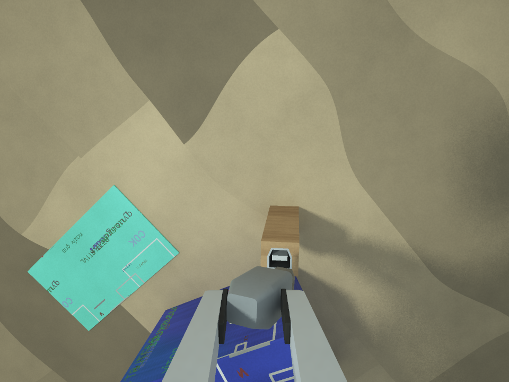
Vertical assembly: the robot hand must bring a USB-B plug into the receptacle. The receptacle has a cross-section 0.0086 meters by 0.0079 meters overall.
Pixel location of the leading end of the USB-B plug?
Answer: (284, 277)
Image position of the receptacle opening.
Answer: (279, 258)
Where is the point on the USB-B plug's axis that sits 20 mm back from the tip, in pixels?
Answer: (262, 294)
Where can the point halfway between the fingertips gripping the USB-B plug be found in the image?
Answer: (254, 297)
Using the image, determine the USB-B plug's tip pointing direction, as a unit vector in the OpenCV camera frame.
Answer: [0.42, -0.04, 0.91]
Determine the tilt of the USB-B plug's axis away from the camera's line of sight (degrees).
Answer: 25.3
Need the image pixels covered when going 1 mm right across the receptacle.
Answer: 2.4
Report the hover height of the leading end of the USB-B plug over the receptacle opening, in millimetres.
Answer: 16.6
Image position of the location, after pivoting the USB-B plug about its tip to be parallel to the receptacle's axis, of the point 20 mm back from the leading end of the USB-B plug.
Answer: (282, 308)
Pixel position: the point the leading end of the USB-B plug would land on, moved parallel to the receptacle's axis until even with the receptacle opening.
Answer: (285, 258)
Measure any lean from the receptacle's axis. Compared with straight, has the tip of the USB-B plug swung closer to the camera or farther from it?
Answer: farther
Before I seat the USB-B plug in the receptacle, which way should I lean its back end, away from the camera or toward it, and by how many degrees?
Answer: Away from the camera, by 9.9 degrees.
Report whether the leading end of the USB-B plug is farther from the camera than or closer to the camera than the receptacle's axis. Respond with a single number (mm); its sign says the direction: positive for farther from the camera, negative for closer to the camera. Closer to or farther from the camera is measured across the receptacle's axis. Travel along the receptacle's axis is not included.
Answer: -0.7
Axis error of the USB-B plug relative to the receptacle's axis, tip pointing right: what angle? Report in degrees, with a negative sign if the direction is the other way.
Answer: +18.7
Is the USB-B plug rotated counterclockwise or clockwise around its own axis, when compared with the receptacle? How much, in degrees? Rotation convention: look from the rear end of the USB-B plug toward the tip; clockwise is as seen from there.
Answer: 0.0 deg
